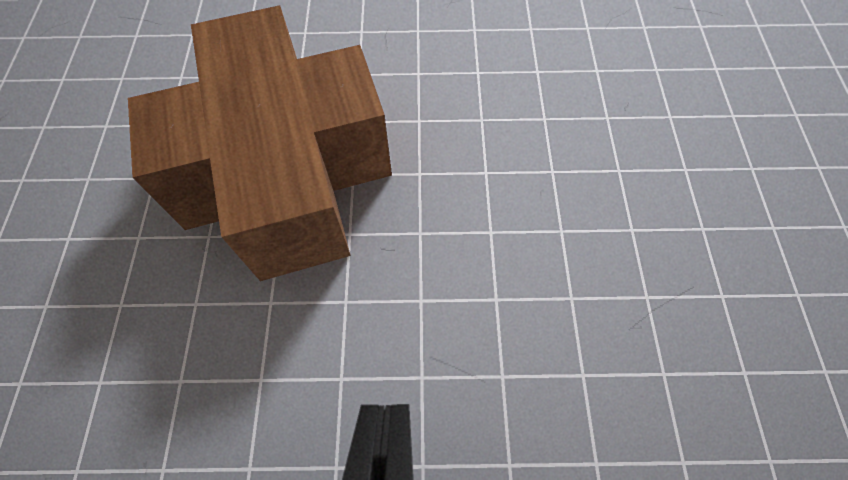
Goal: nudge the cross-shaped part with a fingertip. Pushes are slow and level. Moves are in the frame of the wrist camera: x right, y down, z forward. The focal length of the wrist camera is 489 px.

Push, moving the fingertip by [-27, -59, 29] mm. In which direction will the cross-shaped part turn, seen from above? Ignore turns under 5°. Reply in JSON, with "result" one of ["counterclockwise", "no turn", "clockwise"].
{"result": "no turn"}

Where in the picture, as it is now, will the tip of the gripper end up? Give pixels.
[301, 192]

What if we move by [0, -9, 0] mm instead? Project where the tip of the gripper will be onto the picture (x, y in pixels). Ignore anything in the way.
[387, 391]

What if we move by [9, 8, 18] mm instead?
[425, 434]
